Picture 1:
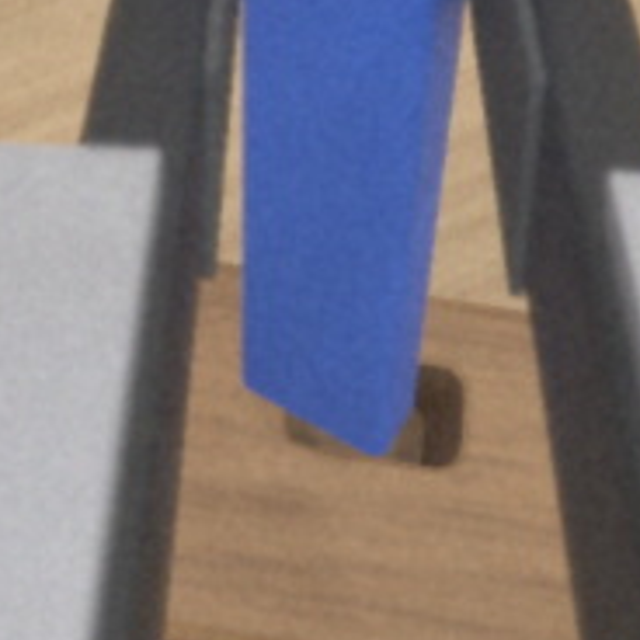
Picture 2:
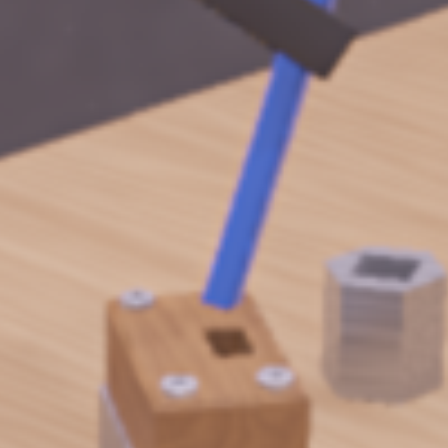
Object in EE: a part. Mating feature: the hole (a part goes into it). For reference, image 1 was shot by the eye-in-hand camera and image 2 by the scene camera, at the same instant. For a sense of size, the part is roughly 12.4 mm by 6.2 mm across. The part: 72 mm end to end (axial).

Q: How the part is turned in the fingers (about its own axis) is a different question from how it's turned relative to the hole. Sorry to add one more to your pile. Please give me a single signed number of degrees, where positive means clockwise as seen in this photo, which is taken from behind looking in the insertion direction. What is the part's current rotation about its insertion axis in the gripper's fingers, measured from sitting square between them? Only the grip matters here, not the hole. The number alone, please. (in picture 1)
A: 27.3
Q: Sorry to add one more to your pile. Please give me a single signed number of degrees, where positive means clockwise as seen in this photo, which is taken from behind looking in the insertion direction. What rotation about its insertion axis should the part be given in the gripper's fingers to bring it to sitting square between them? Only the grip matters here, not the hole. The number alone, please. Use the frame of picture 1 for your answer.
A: -27.3
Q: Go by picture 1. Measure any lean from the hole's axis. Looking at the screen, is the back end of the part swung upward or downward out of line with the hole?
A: upward
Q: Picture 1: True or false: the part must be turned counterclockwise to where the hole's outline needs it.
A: True
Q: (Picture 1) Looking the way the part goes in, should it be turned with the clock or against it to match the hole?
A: Against it
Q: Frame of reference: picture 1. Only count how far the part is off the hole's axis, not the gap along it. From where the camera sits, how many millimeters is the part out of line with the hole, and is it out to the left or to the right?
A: 4.9 mm, to the left
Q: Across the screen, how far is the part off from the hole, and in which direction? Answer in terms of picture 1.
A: 4.9 mm to the left
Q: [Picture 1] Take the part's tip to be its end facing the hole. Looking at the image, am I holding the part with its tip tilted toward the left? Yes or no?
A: No
